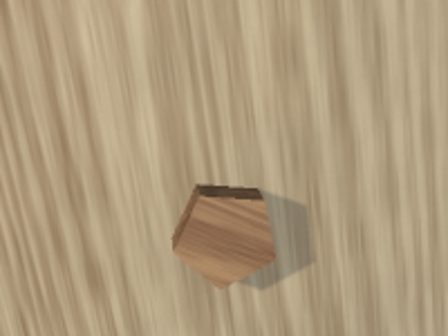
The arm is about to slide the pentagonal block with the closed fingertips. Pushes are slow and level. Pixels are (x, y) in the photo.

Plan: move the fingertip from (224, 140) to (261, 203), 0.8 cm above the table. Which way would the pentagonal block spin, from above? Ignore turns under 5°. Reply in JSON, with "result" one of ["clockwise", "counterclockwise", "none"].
{"result": "clockwise"}

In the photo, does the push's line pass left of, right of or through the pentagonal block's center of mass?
Right of it

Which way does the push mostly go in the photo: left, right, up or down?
down
